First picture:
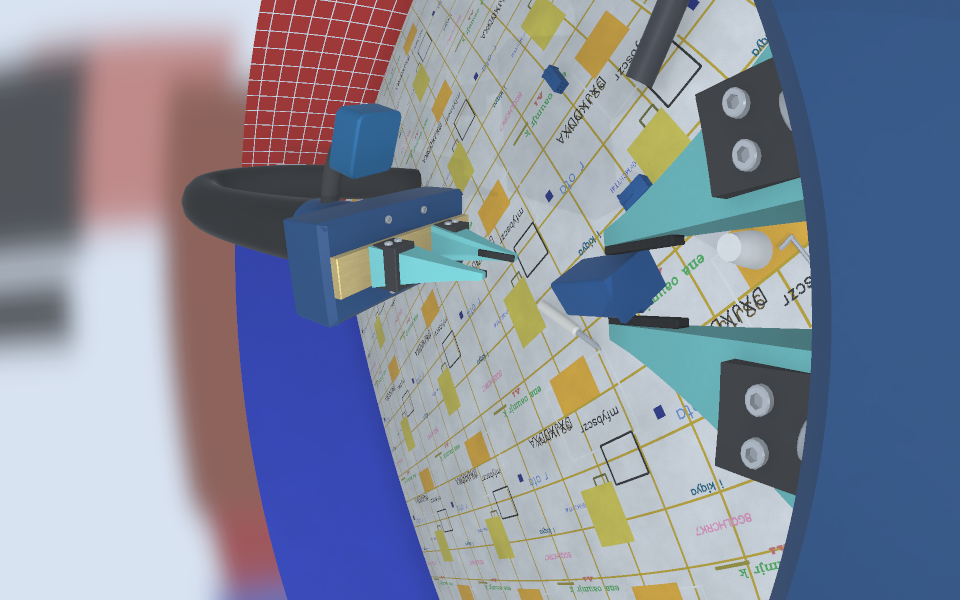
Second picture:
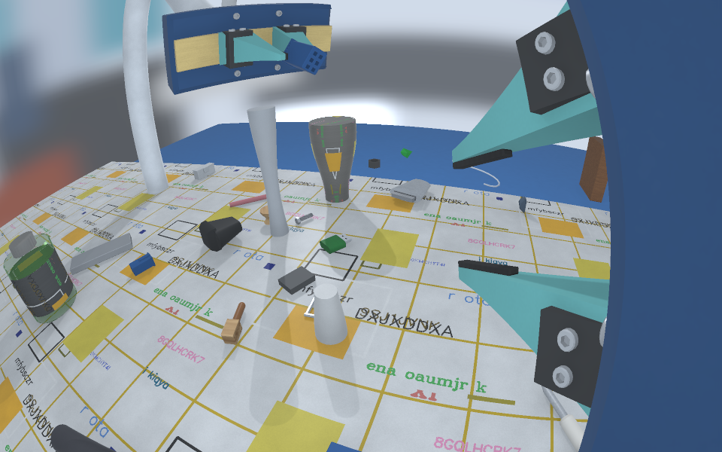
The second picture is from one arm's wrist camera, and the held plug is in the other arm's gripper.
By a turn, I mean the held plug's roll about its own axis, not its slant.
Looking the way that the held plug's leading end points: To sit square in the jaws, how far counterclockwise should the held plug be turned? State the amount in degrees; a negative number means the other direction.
-31
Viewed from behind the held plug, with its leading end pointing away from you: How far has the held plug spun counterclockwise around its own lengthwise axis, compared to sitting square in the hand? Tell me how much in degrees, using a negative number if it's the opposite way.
+31
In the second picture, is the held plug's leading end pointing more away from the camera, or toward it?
toward
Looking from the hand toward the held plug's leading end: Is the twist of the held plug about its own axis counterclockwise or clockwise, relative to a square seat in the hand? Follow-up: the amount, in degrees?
31° counterclockwise
